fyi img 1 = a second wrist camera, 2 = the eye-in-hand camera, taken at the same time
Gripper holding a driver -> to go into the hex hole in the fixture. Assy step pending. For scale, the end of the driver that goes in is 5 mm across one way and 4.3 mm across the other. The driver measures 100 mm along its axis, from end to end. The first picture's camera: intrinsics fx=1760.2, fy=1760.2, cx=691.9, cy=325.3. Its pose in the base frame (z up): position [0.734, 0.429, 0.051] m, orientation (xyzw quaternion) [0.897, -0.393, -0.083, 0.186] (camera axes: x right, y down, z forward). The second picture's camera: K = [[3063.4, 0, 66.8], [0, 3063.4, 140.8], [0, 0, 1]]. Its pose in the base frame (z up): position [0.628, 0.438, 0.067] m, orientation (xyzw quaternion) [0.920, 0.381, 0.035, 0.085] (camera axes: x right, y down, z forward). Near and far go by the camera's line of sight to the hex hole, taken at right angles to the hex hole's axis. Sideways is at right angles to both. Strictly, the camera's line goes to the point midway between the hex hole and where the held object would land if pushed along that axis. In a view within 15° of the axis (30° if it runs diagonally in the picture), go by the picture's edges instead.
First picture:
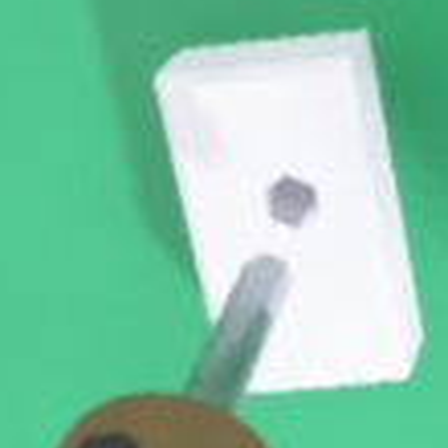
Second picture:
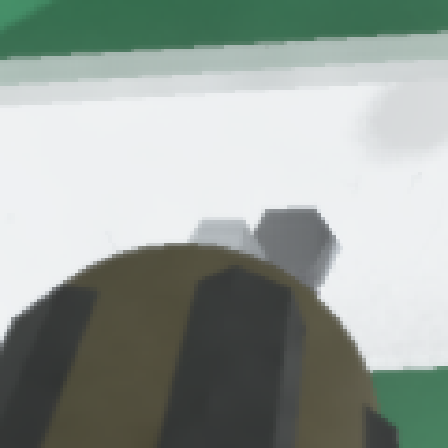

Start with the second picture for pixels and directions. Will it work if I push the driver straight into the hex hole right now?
Not yet. Tilt the driver's rear end 6° right, pivoting on its tip. Turn it 4° counterclockwise, as seen from its rear end. Move the driver 4.5 mm right and 1.3 mm down in the image. Then slide it straight in.
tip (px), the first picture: (268, 272)
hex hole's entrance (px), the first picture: (291, 202)
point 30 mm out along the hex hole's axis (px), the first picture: (212, 326)
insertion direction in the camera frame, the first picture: [0.00, -0.40, 0.92]
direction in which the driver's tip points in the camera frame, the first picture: [-0.01, -0.49, 0.87]
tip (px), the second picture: (223, 254)
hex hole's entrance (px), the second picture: (293, 250)
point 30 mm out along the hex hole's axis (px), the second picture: (337, 383)
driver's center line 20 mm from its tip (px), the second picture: (203, 343)
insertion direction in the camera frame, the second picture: [0.00, -0.18, 0.98]
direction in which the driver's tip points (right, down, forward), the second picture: [0.10, -0.19, 0.98]
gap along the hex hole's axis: 6.8 mm
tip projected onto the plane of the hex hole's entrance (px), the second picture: (217, 229)
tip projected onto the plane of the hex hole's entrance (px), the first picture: (284, 246)
